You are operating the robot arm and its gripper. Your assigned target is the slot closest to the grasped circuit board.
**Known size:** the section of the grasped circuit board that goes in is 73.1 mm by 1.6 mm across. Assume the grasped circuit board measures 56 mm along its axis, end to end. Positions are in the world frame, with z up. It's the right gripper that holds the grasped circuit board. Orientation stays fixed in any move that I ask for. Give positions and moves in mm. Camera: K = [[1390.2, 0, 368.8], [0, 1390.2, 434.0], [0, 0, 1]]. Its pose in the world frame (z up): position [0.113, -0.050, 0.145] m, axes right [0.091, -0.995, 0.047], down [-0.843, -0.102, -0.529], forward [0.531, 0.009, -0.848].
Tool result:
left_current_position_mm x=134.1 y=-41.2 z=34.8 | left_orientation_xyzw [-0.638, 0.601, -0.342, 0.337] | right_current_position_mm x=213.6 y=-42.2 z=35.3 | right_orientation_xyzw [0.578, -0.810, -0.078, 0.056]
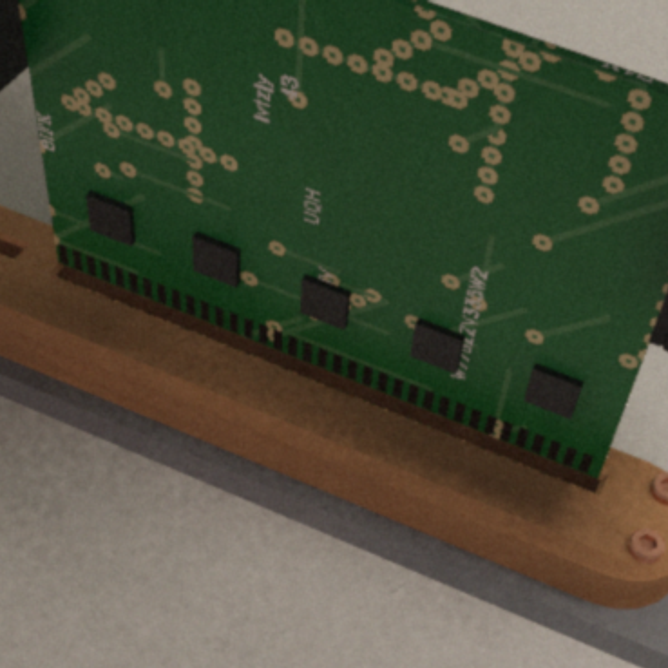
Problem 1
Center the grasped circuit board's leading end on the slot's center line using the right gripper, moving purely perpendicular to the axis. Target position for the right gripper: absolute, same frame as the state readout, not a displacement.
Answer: x=213.4 y=-42.1 z=35.3
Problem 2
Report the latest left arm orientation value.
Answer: [-0.638, 0.601, -0.342, 0.337]
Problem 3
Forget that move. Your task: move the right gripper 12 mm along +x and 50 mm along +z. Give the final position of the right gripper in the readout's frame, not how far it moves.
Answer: x=225.6 y=-42.2 z=85.3
